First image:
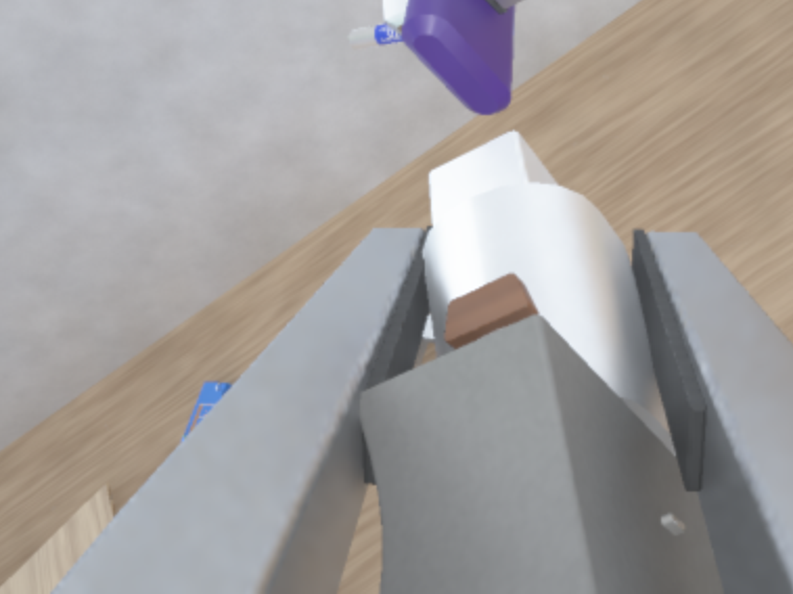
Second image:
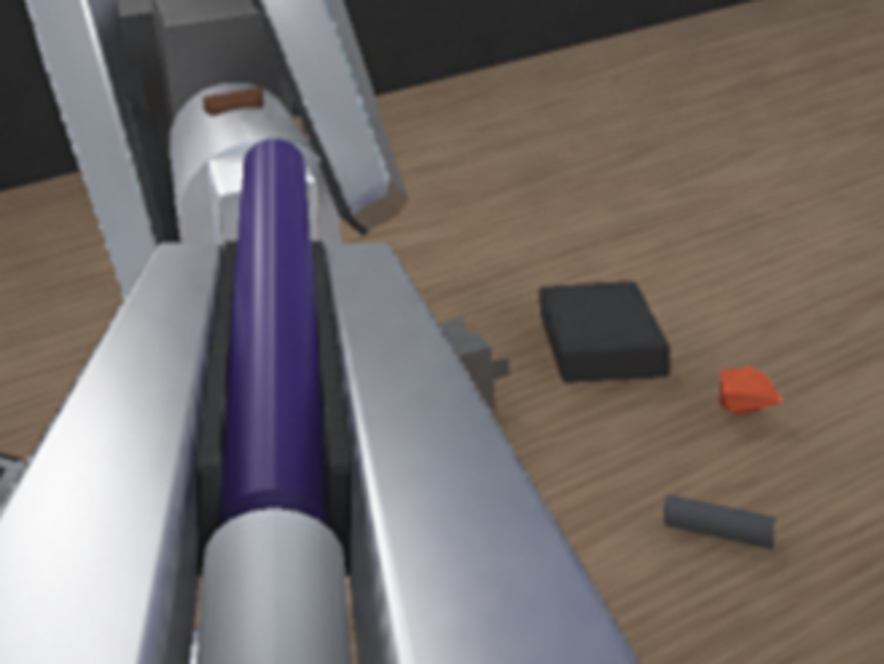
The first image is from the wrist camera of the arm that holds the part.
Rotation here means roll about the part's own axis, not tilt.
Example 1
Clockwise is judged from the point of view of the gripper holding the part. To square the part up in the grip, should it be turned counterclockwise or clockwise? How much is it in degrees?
27.7 deg clockwise
